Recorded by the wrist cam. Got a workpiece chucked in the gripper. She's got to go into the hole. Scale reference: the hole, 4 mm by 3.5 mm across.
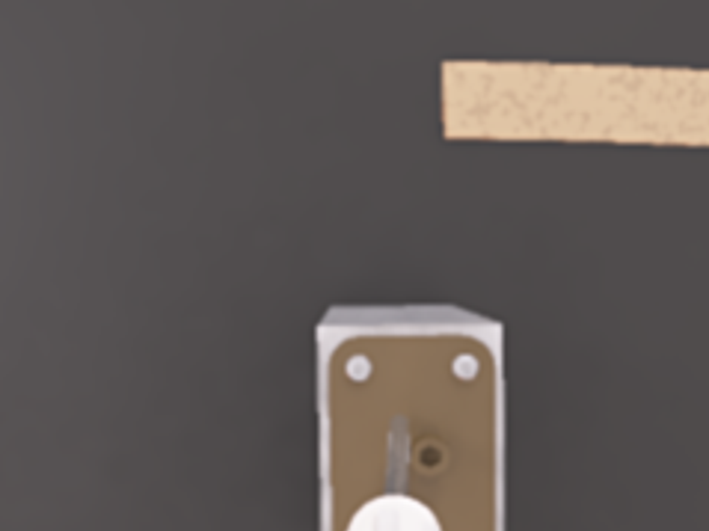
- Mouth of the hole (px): (430, 456)
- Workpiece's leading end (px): (399, 422)
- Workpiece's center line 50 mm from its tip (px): (395, 504)
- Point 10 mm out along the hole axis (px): (433, 464)
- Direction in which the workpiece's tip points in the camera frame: [0.02, -0.33, 0.94]
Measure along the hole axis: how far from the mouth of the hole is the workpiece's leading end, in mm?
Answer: Can't tell exactly from nearly end-on: probably 0 to 19 mm. A side view would help.
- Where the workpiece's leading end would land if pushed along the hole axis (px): (399, 422)
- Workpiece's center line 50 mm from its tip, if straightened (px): (411, 464)
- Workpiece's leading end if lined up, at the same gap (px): (430, 457)
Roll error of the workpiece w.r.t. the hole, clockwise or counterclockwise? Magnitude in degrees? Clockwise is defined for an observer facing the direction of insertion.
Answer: Unclear from this view: probably between 29.0° clockwise and 8.0° counterclockwise. I'd look again from closer, or from another side.
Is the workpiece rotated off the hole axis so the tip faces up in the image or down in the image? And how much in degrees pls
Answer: Up, 6.4°
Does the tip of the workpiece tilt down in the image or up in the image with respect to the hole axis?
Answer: Up
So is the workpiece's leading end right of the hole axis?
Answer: No
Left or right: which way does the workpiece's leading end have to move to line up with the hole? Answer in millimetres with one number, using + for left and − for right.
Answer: -5.4
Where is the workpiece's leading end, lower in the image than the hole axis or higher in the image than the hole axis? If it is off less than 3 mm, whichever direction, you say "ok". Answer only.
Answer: Higher
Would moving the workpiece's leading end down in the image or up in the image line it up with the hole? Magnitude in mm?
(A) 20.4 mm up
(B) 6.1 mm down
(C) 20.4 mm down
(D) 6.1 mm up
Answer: B
